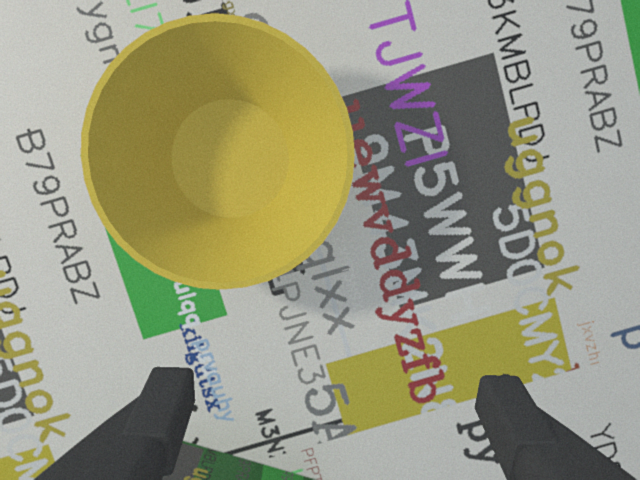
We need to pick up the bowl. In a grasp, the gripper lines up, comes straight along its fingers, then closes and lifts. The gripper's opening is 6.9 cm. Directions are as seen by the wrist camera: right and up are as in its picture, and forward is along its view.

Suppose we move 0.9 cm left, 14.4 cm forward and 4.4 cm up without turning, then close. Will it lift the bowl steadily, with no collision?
No

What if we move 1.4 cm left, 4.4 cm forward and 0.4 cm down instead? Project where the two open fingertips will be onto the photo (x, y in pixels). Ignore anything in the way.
[184, 358] and [392, 363]

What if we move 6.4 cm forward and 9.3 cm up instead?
[237, 84] and [423, 93]

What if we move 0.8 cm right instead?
[229, 385] and [510, 392]
